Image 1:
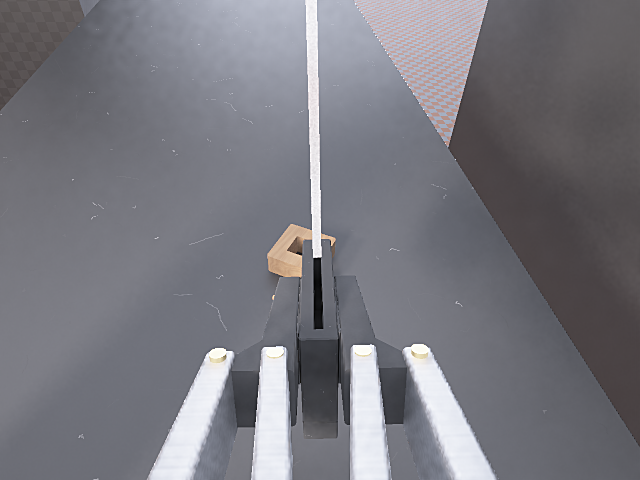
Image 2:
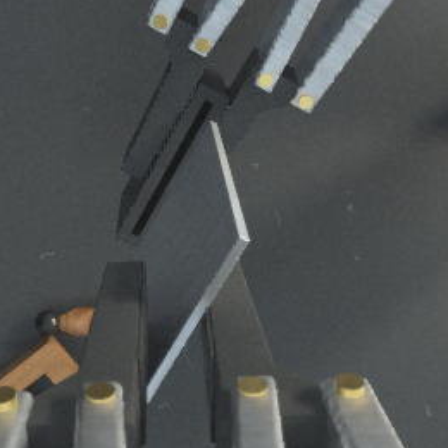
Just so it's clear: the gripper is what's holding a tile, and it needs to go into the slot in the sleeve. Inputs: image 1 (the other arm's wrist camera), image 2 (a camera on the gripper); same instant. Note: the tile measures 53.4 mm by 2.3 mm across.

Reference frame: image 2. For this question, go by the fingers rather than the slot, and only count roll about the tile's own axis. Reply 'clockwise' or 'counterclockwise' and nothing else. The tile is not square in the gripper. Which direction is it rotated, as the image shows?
clockwise
